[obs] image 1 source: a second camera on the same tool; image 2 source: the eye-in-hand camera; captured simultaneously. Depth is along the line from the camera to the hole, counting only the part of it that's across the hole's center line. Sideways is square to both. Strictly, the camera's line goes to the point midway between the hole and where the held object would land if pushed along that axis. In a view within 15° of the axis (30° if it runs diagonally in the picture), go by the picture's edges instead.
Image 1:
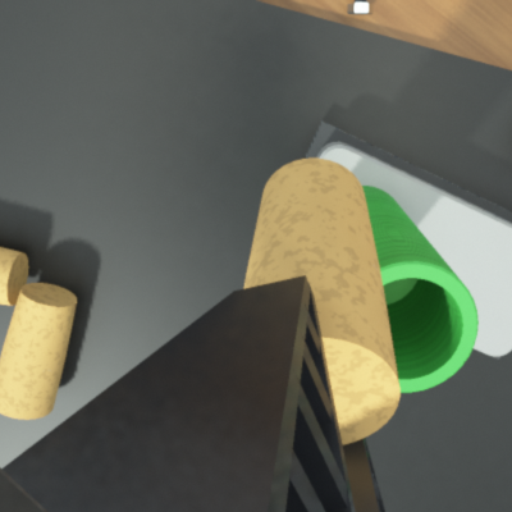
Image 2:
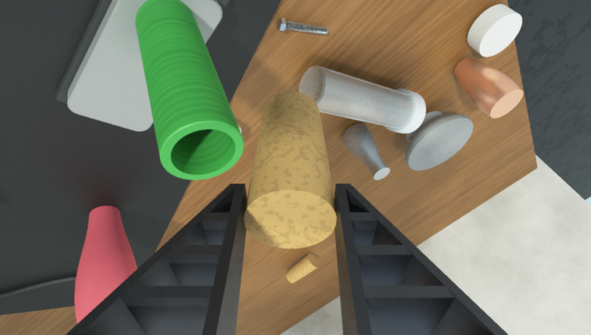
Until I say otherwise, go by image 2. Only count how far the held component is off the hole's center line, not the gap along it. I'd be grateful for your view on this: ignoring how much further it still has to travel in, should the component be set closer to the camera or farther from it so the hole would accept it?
farther

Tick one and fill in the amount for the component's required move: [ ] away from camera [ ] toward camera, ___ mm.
Away from camera, 4.3 mm

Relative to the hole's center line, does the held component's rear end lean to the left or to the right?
Left

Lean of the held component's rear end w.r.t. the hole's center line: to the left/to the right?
Left

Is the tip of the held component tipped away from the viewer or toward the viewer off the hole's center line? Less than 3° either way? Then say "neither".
Away

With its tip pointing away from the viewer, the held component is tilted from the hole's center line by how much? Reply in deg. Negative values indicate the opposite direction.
12.6
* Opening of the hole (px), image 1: (408, 330)
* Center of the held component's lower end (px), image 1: (313, 203)
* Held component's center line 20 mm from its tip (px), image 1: (313, 286)
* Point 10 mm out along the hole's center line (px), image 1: (419, 353)
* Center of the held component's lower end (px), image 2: (291, 115)
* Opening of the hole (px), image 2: (204, 153)
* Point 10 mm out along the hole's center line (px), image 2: (211, 178)
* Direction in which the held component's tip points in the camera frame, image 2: [0.00, -0.67, 0.74]
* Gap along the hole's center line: 3.3 mm
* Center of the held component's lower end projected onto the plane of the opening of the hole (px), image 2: (288, 108)
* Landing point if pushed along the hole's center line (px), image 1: (312, 200)

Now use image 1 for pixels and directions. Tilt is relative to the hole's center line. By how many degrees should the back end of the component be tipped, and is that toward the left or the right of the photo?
9.6°, toward the right.
